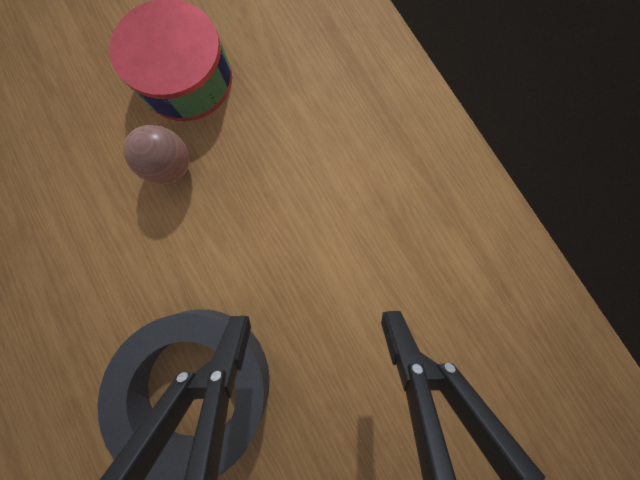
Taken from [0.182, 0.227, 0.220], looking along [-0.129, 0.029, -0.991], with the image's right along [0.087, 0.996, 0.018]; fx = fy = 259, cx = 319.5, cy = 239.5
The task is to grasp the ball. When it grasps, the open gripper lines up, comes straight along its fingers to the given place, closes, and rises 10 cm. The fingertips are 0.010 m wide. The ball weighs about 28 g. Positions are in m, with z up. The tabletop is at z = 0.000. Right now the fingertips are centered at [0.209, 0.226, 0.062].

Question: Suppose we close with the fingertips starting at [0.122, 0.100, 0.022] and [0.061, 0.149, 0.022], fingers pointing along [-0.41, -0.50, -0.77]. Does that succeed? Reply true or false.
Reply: false
